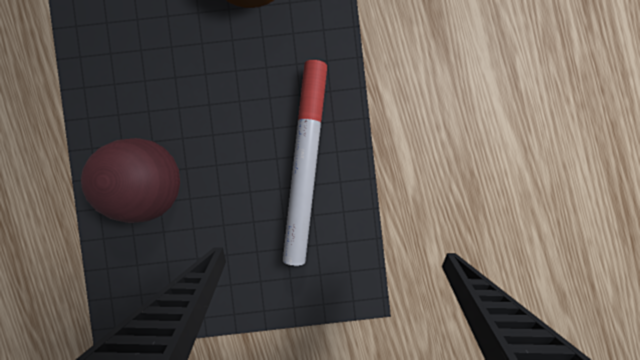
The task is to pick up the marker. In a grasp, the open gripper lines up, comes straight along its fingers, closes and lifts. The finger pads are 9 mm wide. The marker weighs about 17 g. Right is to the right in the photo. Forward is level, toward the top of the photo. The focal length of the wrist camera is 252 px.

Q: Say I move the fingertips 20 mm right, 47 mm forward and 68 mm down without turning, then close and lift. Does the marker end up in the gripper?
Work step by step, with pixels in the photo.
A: Open fingertips: [287, 158] and [425, 162]
Their height above the table: 7 mm
Way in: clear.
The fingers overlap it by 13 mm from their tips.
Width at the pads: 15 mm
Once gripped, the pads press on it head-on.
Weight: about 17 g
Center of mass: [304, 163]
The pads can hold that.
Answer: Yes

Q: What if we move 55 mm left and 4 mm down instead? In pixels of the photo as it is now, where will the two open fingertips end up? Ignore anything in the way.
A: [110, 251] and [322, 257]

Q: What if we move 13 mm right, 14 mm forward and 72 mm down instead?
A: [279, 204] and [413, 207]
